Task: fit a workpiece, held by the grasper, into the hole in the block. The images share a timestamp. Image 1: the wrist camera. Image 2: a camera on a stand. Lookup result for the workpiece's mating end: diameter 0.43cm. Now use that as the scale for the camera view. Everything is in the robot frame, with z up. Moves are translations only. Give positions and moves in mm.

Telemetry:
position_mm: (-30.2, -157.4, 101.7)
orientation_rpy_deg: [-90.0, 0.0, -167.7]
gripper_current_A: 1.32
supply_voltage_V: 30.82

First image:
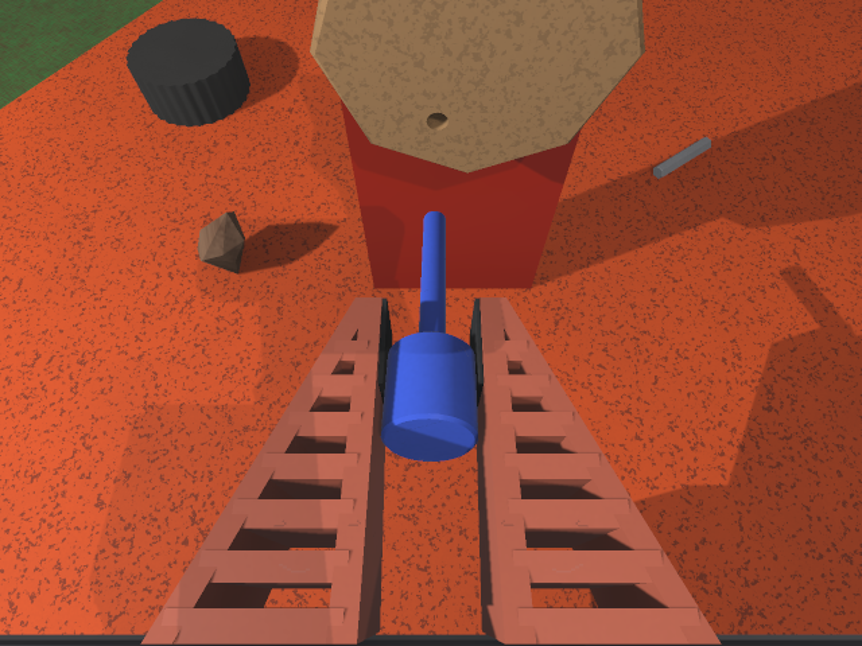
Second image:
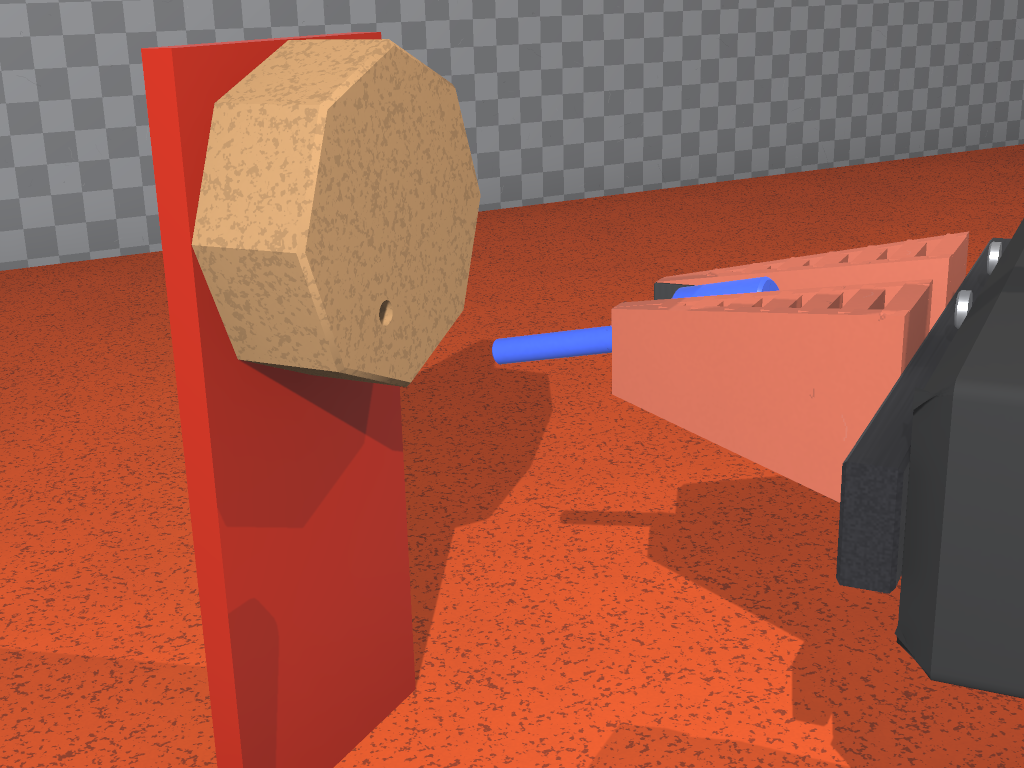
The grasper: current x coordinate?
-30.2 mm
